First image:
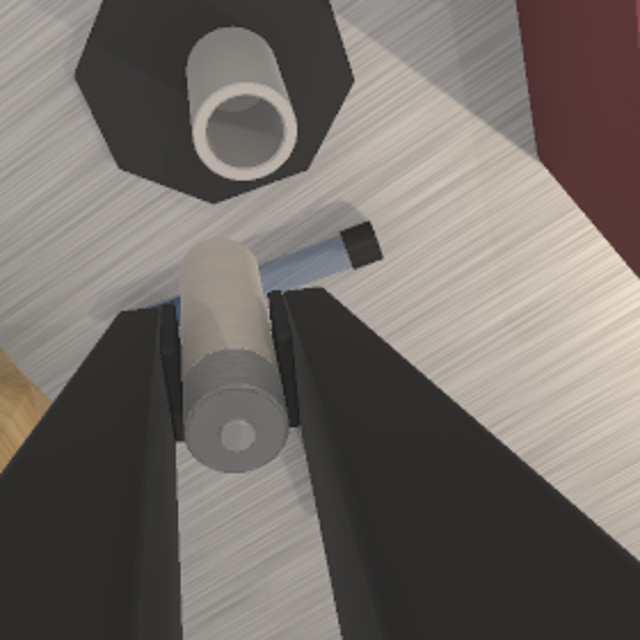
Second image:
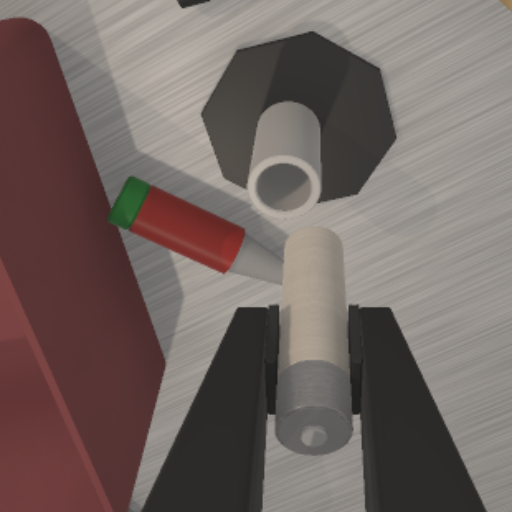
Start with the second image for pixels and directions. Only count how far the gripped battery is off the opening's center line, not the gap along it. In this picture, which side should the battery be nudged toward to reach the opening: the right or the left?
It should be nudged toward the left.
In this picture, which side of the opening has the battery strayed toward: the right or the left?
It has strayed toward the right.
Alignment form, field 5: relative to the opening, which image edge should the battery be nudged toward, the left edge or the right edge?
Left edge
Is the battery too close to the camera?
Yes.
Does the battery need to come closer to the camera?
No.
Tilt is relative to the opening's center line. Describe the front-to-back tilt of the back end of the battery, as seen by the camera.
Leaning away from the camera
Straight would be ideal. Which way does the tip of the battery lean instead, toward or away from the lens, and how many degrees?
Toward the lens, 5.3°
